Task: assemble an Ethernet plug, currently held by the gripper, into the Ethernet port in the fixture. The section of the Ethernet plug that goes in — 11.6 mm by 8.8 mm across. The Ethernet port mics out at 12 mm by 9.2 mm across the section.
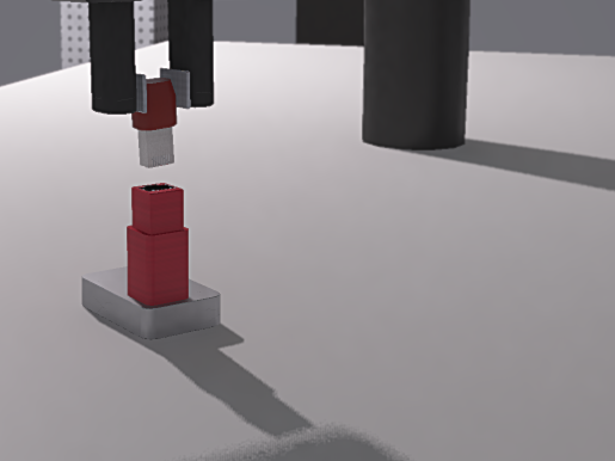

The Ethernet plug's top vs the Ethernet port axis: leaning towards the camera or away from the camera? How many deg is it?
Towards, 2°
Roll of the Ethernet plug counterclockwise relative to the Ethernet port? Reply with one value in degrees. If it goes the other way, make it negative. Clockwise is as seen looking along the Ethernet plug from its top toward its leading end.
-2
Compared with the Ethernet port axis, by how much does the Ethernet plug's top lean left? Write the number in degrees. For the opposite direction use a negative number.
3
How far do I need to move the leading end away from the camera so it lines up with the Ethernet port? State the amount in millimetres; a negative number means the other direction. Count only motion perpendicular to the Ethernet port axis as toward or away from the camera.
-0.1
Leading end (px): (157, 164)
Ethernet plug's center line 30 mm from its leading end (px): (152, 87)
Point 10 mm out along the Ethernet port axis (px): (157, 162)
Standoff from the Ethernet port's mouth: 9.2 mm
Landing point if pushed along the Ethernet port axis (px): (157, 187)
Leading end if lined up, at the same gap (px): (157, 164)
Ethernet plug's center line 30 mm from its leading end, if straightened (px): (156, 87)
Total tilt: 4°
